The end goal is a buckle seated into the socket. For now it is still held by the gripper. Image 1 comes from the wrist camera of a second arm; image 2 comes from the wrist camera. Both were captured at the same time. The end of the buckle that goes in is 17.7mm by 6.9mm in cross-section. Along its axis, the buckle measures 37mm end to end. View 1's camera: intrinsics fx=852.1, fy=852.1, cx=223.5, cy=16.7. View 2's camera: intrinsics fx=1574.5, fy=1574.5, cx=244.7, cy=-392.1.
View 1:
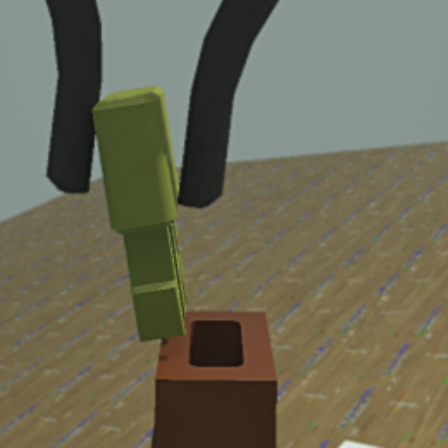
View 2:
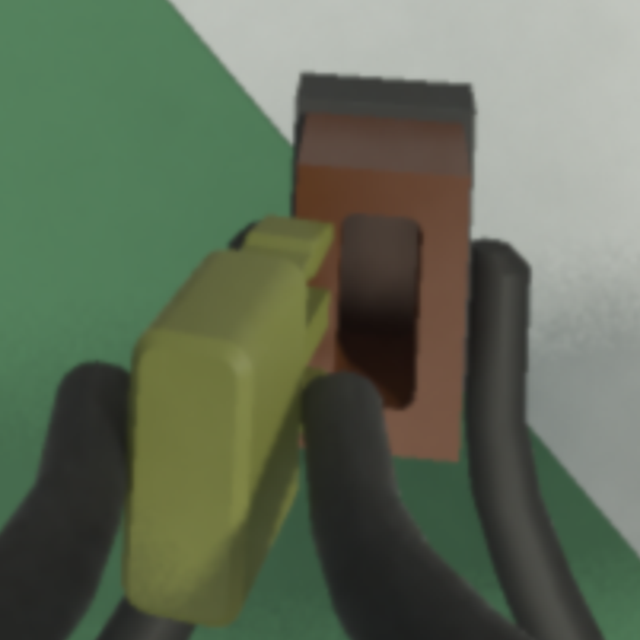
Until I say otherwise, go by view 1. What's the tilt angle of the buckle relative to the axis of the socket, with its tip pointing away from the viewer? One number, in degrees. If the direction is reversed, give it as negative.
-1
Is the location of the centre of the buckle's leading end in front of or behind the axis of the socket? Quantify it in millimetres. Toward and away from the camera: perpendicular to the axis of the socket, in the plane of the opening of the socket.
behind, 2 mm
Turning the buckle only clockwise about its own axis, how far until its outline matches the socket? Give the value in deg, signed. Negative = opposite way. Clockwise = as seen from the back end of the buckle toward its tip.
0
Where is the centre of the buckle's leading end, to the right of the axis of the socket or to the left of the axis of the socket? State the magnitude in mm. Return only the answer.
left, 8 mm
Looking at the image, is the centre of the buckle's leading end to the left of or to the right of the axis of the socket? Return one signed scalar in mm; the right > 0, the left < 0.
-8
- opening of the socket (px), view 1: (215, 342)
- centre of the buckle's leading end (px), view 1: (165, 320)
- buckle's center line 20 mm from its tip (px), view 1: (145, 196)
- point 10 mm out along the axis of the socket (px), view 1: (217, 278)
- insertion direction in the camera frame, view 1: [-0.02, 1.00, 0.00]
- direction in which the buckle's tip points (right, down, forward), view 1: [0.16, 0.99, 0.00]
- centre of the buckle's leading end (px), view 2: (295, 300)
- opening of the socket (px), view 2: (377, 311)
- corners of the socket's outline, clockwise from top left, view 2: (340, 212), (423, 218), (415, 411), (331, 404)
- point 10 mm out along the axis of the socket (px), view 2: (376, 356)
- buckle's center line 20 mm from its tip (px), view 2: (241, 388)
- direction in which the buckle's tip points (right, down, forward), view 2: [0.27, 0.04, 0.96]
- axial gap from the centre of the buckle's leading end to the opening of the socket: 3 mm
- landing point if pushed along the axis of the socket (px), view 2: (297, 289)
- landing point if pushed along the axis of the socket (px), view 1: (164, 337)
